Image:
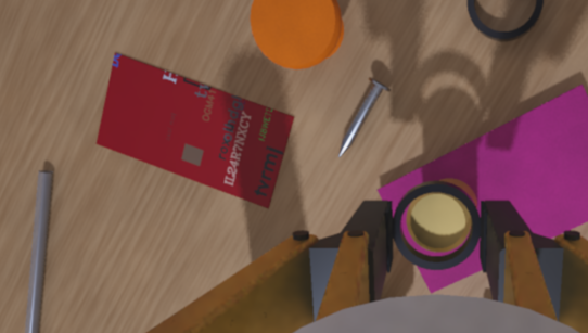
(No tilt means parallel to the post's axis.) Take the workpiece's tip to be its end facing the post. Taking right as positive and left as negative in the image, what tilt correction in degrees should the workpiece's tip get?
8°
